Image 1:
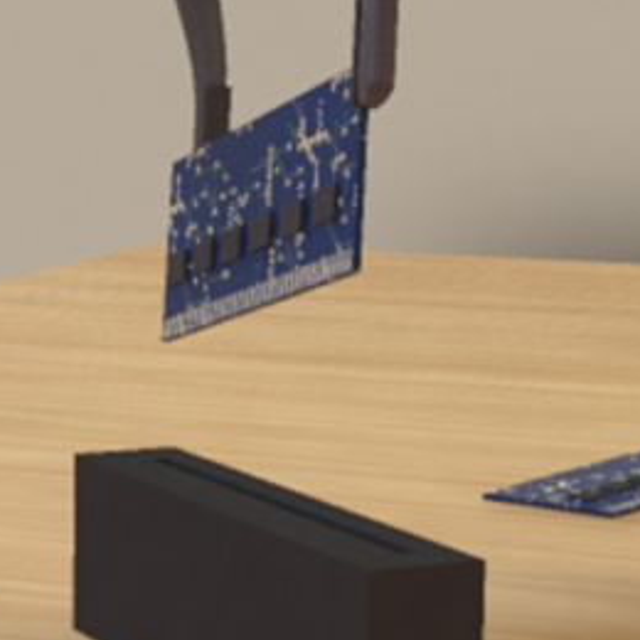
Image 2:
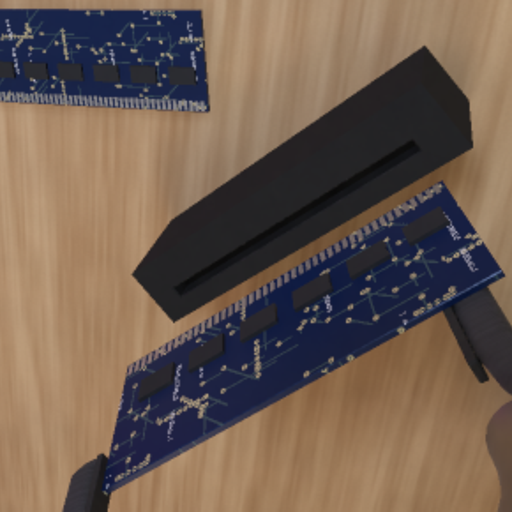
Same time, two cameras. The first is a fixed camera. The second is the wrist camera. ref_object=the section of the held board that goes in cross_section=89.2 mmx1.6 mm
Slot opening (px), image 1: (275, 501)
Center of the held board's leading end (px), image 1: (252, 310)
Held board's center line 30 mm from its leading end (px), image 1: (262, 143)
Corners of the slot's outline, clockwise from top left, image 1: (153, 459), (170, 457), (419, 551), (400, 552)
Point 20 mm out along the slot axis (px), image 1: (277, 387)
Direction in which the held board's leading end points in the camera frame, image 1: [-0.07, 0.99, -0.15]
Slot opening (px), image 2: (284, 227)
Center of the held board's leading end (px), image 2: (278, 279)
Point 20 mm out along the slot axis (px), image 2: (267, 267)
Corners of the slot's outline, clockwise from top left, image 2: (174, 288), (411, 141), (419, 151), (181, 296)
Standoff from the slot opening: 32.4 mm
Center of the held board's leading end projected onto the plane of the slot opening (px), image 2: (304, 211)
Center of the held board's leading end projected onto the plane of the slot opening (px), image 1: (249, 493)
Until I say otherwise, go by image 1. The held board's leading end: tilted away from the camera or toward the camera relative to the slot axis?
Toward
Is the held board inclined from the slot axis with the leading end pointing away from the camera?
No
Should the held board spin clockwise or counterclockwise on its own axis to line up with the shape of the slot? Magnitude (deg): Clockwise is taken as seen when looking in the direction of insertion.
Counterclockwise, 6.5°
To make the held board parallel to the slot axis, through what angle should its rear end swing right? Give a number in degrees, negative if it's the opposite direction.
-2.2
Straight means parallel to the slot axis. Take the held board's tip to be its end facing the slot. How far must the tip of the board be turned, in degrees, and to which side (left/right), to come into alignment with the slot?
2.2 degrees, right
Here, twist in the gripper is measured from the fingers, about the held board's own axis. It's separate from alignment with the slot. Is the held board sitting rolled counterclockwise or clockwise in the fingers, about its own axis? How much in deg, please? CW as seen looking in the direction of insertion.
Counterclockwise, 2.6°
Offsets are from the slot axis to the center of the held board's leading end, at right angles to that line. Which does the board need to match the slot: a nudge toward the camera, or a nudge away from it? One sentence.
It needs a nudge toward the camera.
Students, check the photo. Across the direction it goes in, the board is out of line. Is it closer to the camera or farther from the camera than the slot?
Farther
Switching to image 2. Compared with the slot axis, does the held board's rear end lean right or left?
Right
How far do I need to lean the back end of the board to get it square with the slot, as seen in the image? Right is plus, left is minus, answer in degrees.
-15.5°
